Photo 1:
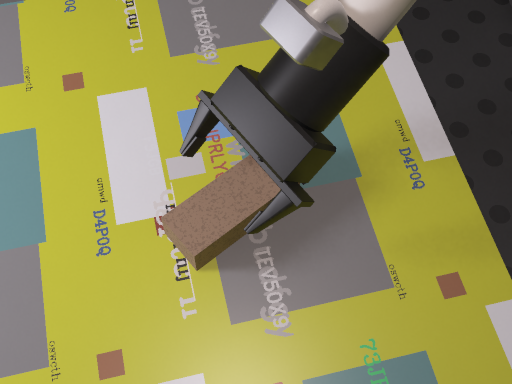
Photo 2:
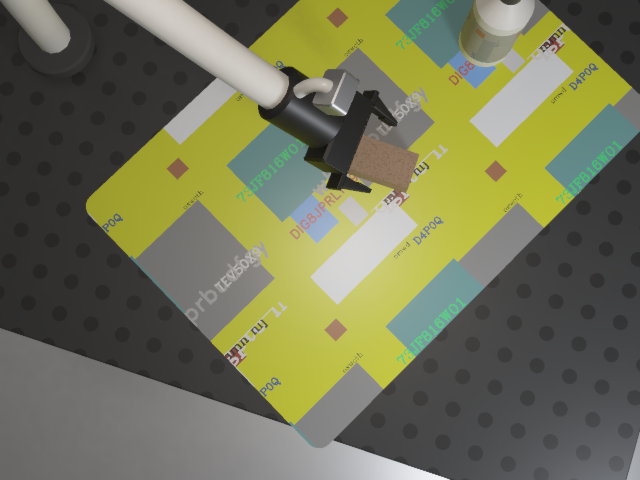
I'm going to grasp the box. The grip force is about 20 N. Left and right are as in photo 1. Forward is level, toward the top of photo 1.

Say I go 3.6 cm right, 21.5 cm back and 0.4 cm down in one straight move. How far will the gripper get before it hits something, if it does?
About 13.2 cm
